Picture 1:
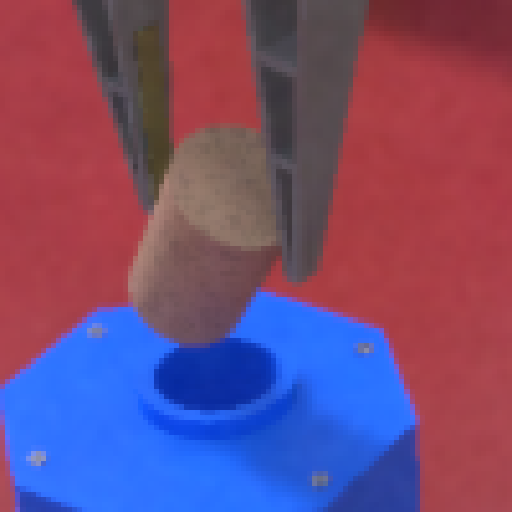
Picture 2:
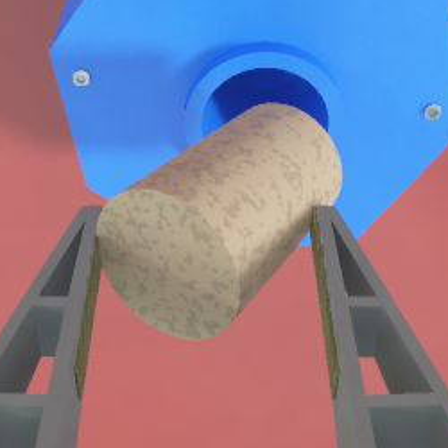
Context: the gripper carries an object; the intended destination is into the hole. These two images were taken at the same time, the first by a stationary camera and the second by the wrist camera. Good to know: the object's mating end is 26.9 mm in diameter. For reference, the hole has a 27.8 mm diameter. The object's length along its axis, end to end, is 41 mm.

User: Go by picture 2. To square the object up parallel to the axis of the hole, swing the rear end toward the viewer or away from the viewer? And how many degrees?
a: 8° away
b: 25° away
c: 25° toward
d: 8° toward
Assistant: a
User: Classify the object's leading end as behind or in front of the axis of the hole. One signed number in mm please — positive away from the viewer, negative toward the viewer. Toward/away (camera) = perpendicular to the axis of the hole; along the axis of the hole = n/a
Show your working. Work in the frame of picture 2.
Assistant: Picture 2: tip at (284, 162), hole at (265, 124)
Picture 1: tip at (186, 294), hole at (216, 373)
Let g be the gap along the axis, d the offset away from picture 2's camera, and s the offset to the right in picture 2
s ≈ 3.1 mm
In picture 2 it looks 7.7 mm out along the axis: 0.5 g + 0.86 d - 0.01 s = 7.7
In picture 1 it looks 17.2 mm out along the axis: 0.83 g + 0.42 d + 0.37 s = 17.2
Solving: g = 21.0 mm, d = -3.2 mm
Answer: -3.2
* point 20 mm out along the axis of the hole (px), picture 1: (208, 295)
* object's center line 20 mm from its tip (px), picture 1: (211, 243)
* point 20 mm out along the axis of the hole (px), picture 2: (269, 175)
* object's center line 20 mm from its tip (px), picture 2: (231, 208)
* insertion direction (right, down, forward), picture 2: [0.00, -0.55, 0.83]
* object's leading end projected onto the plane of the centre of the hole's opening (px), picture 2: (277, 110)
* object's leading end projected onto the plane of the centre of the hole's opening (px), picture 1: (195, 377)
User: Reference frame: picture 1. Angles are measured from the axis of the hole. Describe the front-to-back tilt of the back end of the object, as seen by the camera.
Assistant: Leaning toward the camera
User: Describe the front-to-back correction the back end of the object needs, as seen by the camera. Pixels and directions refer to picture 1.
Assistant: Leaning away from the camera
